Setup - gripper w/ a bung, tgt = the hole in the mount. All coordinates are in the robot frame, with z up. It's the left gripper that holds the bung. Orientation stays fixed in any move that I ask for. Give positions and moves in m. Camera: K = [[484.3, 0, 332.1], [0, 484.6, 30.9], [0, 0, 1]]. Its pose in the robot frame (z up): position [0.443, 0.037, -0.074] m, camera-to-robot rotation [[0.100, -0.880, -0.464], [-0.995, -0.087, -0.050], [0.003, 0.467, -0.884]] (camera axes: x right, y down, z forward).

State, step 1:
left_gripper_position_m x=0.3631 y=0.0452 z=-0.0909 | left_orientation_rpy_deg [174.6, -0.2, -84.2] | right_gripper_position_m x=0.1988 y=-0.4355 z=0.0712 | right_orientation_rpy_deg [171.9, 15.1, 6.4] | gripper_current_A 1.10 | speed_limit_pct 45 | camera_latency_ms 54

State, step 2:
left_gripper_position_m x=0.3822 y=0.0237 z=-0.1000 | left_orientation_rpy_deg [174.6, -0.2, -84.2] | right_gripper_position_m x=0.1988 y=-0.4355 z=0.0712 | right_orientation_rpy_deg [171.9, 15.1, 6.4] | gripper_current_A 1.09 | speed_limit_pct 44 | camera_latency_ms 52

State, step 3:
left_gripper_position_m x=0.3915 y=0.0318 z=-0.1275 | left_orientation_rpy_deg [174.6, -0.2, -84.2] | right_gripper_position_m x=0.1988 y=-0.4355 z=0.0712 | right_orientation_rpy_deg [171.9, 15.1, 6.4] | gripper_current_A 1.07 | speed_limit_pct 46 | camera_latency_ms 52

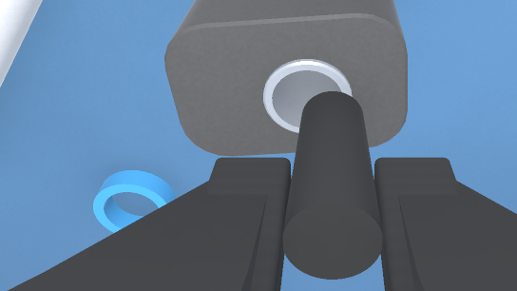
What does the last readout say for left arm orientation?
[174.6, -0.2, -84.2]
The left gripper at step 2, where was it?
x=0.3822 y=0.0237 z=-0.1000
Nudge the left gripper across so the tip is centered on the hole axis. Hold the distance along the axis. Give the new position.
x=0.3944 y=0.0365 z=-0.1275
